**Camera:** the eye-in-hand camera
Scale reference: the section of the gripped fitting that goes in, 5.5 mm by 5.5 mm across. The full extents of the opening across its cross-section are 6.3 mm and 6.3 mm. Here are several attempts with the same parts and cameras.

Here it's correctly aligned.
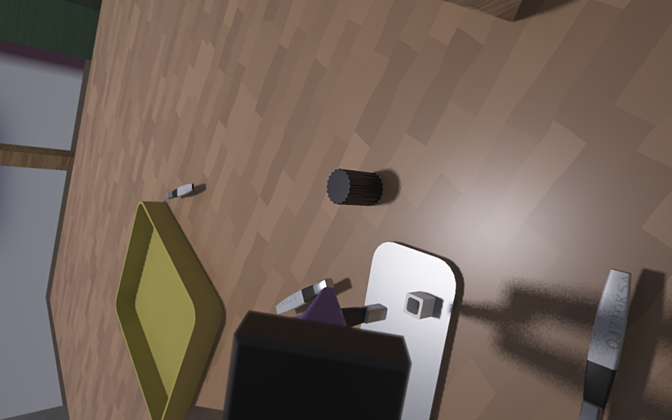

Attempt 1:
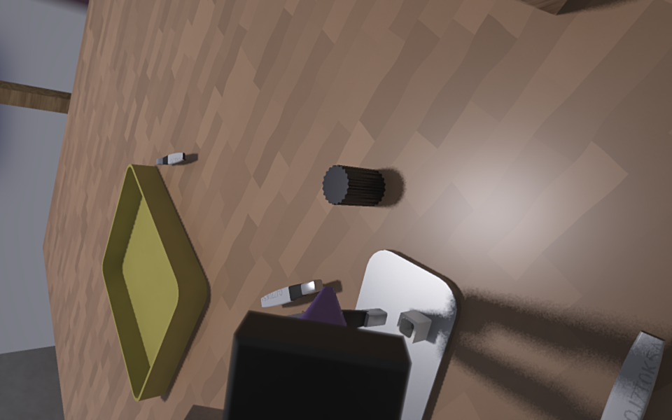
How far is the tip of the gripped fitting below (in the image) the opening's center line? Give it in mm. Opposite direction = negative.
-6
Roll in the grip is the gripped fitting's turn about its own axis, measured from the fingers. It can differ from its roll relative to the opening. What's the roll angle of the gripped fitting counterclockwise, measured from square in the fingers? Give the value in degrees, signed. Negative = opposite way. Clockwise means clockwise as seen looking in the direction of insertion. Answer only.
0
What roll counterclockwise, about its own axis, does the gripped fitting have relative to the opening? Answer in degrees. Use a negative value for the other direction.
7

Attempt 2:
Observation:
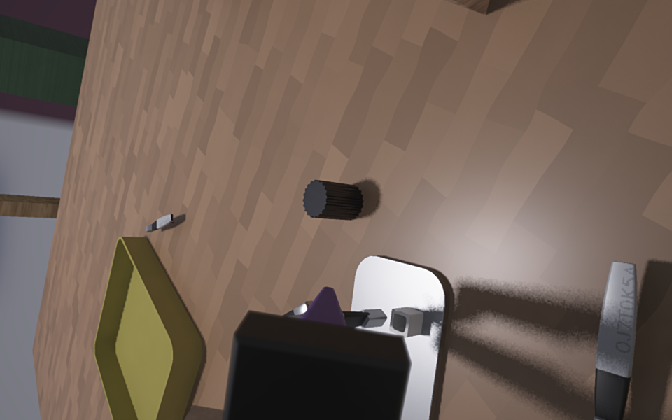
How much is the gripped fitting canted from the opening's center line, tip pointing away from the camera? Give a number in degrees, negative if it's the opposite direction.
1
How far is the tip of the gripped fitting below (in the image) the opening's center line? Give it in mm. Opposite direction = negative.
-3
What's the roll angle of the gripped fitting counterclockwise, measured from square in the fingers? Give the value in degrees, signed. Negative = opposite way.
-23
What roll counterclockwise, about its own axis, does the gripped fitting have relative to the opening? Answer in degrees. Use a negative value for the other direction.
-28

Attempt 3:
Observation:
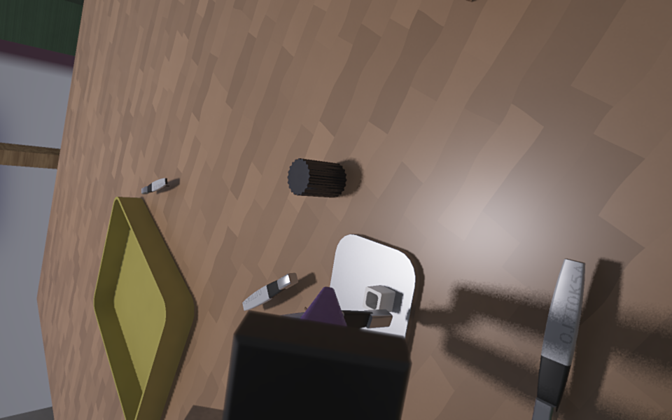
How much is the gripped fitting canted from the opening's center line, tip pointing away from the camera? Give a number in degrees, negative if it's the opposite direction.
-5
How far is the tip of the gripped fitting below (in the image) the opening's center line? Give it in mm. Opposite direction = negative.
8
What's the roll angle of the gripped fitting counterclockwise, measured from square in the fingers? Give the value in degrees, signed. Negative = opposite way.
-8
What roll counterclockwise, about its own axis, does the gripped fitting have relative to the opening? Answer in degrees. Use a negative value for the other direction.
-8
